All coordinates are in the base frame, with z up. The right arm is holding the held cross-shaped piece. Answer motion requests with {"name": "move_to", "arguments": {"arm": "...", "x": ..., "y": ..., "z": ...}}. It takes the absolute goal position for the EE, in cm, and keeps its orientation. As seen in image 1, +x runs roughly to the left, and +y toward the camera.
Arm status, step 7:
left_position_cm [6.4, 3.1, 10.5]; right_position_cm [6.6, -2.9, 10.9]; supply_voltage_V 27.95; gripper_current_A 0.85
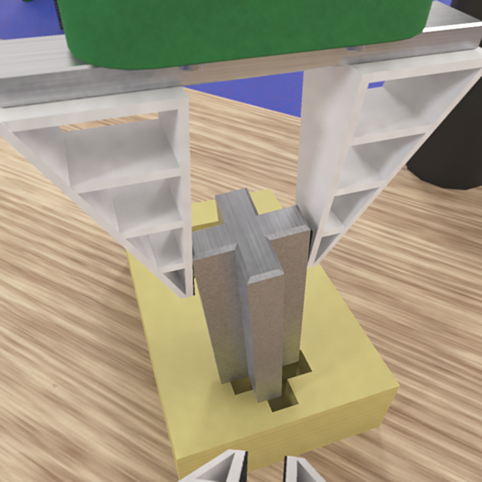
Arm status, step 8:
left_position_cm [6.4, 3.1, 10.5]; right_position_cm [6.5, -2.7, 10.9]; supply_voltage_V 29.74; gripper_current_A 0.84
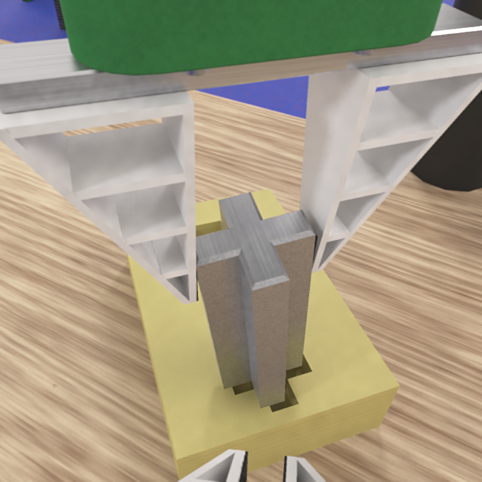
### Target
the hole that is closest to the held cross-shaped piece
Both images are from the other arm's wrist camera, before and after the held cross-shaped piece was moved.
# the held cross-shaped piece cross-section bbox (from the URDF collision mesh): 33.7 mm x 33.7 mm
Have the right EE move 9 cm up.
{"name": "move_to", "arguments": {"arm": "right", "x": 6.5, "y": -2.7, "z": 19.9}}

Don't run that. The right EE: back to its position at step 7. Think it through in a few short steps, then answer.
Now at [6.5, -2.7, 10.9]
Move by [0.1, -0.2, 0.0]
x: 6.5 + 0.1 = 6.6
y: -2.7 - 0.2 = -2.9
z: 10.9 + 0.0 = 10.9
Answer: {"name": "move_to", "arguments": {"arm": "right", "x": 6.6, "y": -2.9, "z": 10.9}}
